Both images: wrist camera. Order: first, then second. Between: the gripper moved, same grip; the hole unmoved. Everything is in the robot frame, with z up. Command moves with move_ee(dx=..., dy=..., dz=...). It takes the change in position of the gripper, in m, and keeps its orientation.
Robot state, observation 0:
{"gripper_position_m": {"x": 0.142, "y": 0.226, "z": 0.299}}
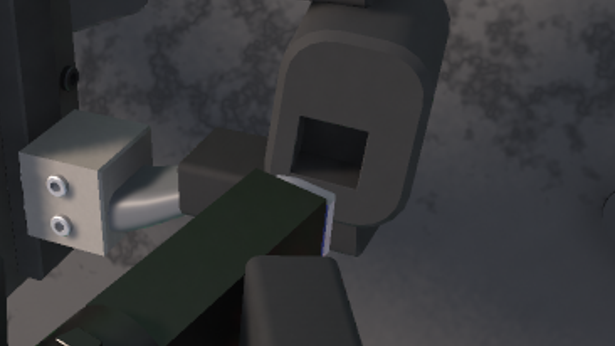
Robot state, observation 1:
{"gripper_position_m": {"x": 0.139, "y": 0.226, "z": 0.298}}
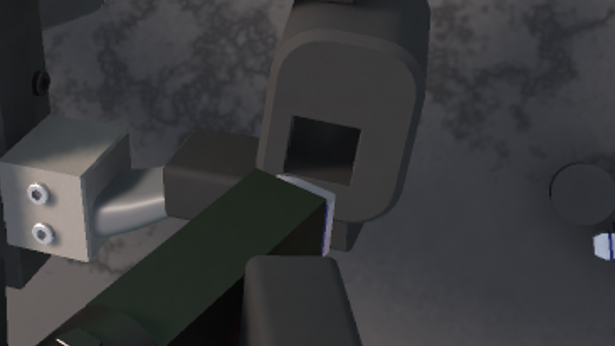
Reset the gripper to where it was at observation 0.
move_ee(dx=0.003, dy=0.000, dz=0.001)

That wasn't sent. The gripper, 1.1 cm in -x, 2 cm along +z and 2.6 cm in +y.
move_ee(dx=-0.011, dy=0.026, dz=0.020)
